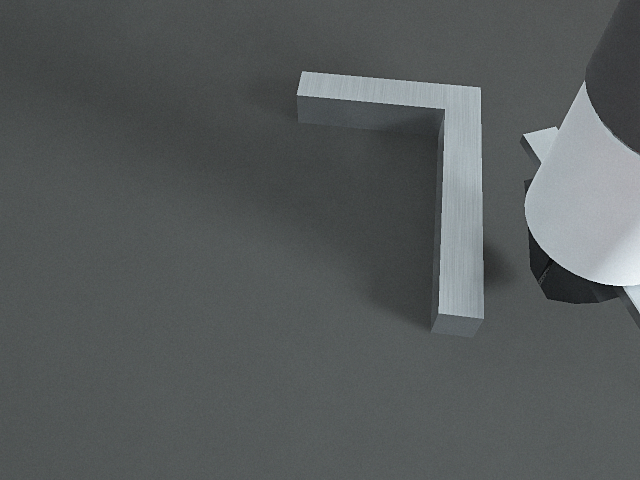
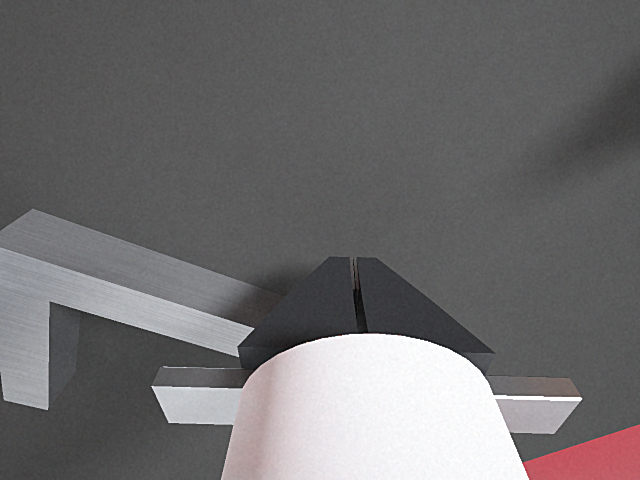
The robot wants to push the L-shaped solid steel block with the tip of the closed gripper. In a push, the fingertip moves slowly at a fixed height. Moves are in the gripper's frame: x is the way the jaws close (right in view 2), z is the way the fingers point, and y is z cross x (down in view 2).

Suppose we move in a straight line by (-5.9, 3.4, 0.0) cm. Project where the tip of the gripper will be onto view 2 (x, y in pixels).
(207, 332)

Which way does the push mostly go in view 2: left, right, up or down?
left

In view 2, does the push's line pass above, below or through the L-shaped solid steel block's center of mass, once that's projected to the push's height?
Below it

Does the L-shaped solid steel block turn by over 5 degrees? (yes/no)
yes
